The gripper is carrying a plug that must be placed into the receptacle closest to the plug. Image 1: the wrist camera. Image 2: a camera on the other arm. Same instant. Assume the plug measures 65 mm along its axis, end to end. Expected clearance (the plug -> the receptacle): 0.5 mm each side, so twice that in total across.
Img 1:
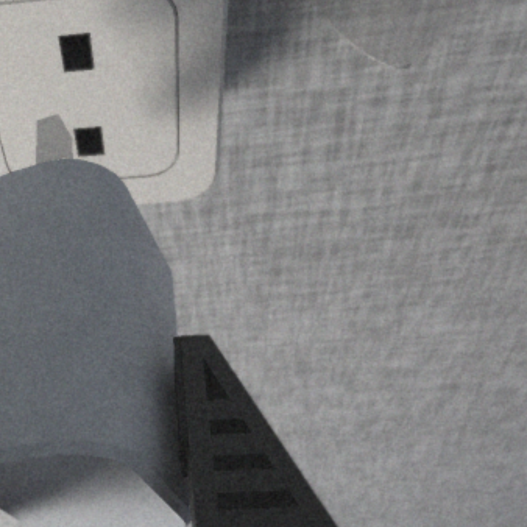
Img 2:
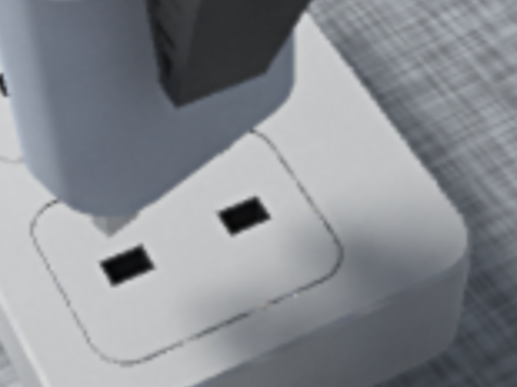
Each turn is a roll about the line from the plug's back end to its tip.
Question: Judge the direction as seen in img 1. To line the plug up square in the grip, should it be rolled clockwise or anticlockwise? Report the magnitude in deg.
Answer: 16° clockwise
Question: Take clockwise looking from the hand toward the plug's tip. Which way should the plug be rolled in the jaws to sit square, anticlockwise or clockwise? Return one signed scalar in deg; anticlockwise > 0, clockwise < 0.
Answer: -16
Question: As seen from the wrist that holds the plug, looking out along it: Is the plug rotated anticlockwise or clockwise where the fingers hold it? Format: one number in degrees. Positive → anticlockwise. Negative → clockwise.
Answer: 16
